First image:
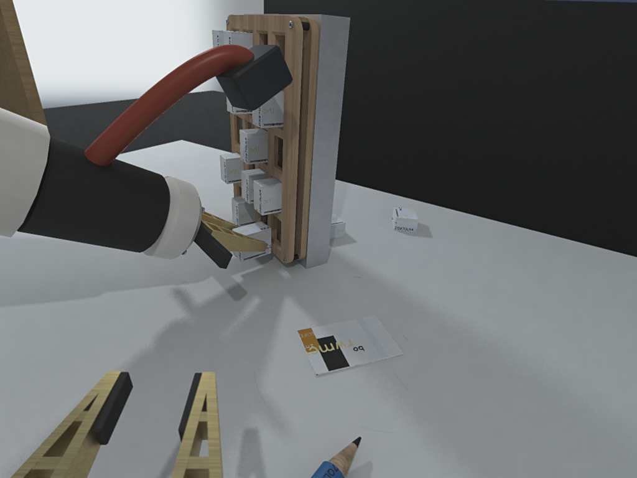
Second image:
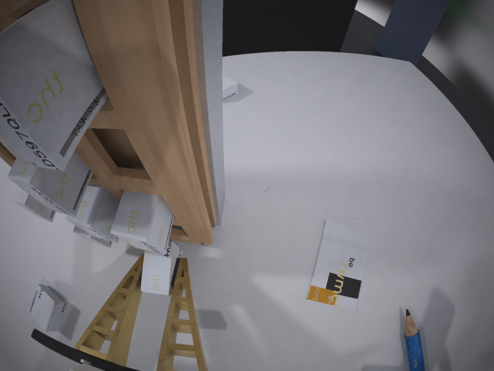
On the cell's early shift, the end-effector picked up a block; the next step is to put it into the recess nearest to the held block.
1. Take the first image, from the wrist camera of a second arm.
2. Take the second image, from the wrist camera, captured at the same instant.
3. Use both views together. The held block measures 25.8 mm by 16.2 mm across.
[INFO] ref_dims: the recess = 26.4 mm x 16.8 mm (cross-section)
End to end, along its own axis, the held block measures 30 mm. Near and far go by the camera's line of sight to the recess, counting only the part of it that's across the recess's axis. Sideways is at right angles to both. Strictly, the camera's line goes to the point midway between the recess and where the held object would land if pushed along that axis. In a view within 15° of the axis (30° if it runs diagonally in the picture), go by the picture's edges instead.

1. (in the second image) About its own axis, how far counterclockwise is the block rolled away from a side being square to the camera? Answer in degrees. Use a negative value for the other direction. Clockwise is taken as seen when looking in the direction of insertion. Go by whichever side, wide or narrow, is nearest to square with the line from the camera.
+18

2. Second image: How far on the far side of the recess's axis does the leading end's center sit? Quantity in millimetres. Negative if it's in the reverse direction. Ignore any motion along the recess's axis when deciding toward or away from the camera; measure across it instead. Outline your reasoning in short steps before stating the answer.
The second image: leading end at (165, 245), recess at (170, 231)
The first image: leading end at (266, 237), recess at (275, 231)
Let g be the gap along the axis, d the offset away from the second image's camera, and s the offset to the right in the second image
s ≈ -0.7 mm
In the second image it looks 9.1 mm out along the axis: 0.97 g + 0.23 d = 9.1
In the first image it looks 3.0 mm across the axis (down is positive): 0.65 d + 0.76 s = 3.0
Solving: g = 8.1 mm, d = 5.4 mm
Answer: +5.4

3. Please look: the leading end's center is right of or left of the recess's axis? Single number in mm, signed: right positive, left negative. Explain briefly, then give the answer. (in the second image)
Leading end at (165, 245), recess at (170, 231)
Gap along the axis ≈ 8.1 mm
Pushed straight in, it lands at (168, 232)
Its miss has a component of 1.1 px left
Scale that way ≈ 1.62 px/mm
Offset = 1.1 / 1.62 = 0.7 mm
Answer: -0.7

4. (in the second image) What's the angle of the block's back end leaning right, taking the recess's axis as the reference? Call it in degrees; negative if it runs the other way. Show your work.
Leading end at (165, 245)
30 mm back along its center line: (161, 293)
If it were straight, that would be at (156, 293)
The difference has a component of 4.8 px right
At about 1.7 px/mm, that's 4.8 / 1.7 = 2.8 mm
Its back end leans asin(2.8 / 30) = 5° that way, so its leading end points left
Answer: +5
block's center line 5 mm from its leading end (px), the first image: (261, 238)
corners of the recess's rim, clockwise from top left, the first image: (271, 215), (280, 222), (279, 248), (271, 240)
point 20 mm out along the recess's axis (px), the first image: (255, 236)
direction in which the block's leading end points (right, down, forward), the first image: [0.77, -0.25, 0.58]
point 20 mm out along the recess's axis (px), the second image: (163, 263)
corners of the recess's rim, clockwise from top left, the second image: (150, 221), (178, 226), (187, 239), (163, 234)
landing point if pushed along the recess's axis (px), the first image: (274, 235)
